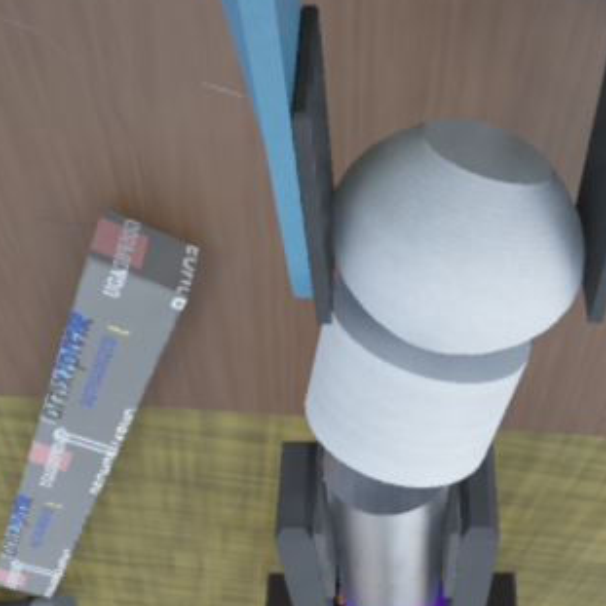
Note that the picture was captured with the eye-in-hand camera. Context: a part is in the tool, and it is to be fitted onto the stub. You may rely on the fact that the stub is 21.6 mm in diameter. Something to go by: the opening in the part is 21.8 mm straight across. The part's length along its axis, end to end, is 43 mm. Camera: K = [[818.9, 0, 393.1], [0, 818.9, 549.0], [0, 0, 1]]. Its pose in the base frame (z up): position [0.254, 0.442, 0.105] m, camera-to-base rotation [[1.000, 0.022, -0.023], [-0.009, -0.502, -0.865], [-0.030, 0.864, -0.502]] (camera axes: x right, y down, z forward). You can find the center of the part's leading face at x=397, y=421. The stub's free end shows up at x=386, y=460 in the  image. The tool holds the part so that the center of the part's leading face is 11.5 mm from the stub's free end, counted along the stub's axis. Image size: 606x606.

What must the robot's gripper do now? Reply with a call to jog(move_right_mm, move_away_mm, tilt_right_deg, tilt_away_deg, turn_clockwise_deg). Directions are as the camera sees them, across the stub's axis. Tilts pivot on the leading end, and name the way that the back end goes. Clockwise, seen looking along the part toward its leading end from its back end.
jog(-1.9, 0.5, -15, -14, 0)
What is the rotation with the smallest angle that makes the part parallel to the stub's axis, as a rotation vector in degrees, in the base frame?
[14, -1, 15]
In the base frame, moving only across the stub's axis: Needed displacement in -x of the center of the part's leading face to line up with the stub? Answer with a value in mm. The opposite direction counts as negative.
1.9
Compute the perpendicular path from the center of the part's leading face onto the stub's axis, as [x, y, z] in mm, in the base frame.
[-1.9, 0.0, -0.4]
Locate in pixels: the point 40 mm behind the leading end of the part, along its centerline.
x=480, y=170
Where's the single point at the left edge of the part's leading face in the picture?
x=305, y=403
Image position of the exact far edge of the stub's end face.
x=385, y=409
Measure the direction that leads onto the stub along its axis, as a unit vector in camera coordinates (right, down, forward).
[0.01, 0.47, 0.88]
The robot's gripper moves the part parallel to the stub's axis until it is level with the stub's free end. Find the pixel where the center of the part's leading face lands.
x=397, y=463
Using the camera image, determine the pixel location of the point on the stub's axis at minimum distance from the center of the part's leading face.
x=385, y=419
